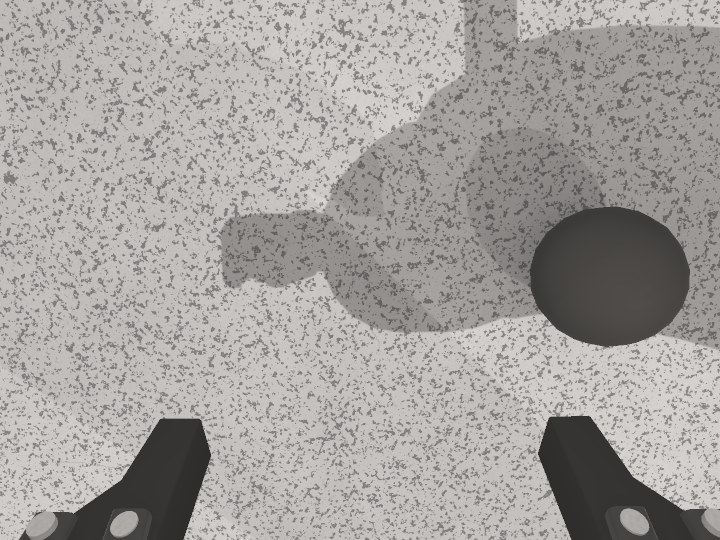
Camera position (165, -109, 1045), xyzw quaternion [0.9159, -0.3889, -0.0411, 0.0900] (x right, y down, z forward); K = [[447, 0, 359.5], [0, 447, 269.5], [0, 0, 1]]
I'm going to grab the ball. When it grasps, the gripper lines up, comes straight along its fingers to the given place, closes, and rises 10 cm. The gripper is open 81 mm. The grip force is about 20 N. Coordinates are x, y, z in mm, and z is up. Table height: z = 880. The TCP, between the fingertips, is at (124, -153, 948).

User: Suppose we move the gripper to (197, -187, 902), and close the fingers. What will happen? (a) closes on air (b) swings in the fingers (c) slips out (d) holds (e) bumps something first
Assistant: d

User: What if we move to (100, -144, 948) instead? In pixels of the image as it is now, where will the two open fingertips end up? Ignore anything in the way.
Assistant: (116, 478) and (445, 477)

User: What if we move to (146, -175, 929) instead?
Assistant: (340, 397) and (629, 395)

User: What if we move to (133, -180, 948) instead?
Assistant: (316, 482) and (646, 480)

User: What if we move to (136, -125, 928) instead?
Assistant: (181, 302) and (479, 300)
